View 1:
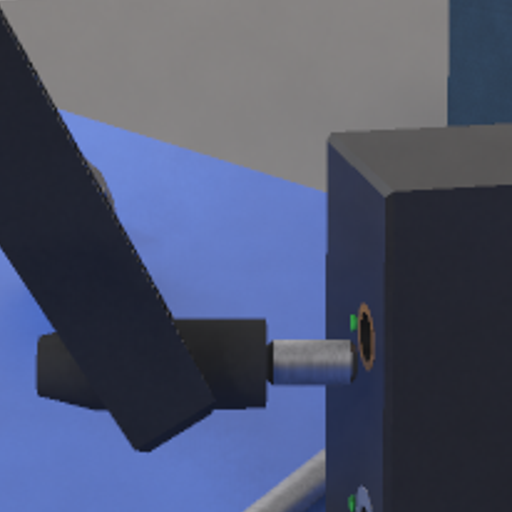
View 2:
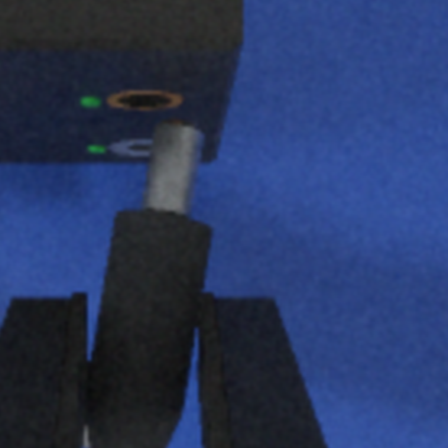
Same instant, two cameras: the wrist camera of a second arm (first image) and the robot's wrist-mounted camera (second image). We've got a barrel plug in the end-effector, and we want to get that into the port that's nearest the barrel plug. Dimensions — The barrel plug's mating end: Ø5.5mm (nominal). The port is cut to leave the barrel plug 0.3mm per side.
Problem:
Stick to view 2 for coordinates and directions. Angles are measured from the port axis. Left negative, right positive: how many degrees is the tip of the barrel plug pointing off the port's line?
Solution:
9°
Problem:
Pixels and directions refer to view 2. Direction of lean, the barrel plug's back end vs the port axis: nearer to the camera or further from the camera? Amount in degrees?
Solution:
nearer, 1 degree
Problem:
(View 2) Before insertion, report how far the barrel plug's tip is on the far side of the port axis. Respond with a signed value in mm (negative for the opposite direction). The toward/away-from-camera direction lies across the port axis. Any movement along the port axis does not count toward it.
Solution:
1.8
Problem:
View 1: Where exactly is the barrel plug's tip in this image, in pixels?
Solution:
[356, 362]
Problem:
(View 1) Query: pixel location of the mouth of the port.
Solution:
[366, 336]
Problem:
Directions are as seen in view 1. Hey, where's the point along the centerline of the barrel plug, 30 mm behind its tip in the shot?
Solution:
[107, 365]
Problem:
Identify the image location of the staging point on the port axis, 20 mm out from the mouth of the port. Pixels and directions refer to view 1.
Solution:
[206, 349]
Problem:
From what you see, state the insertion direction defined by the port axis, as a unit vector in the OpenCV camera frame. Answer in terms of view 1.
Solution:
[0.96, -0.04, 0.27]
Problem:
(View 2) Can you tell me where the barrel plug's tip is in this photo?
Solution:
[180, 124]
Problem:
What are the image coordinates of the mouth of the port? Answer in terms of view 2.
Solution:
[144, 100]
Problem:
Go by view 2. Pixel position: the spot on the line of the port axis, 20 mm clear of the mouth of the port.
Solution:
[144, 283]
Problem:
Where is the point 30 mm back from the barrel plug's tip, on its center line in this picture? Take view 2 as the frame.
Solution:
[135, 394]
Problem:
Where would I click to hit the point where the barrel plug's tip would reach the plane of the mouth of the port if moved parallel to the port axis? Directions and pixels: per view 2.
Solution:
[180, 104]
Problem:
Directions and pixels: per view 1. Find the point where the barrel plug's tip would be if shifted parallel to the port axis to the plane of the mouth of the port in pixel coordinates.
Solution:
[374, 360]
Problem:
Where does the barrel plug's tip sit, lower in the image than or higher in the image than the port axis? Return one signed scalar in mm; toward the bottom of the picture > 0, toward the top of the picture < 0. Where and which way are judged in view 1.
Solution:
2.9
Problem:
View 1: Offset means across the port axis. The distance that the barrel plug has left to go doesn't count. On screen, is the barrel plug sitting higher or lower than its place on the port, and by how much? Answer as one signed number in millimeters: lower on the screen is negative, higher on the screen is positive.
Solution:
-2.9 mm
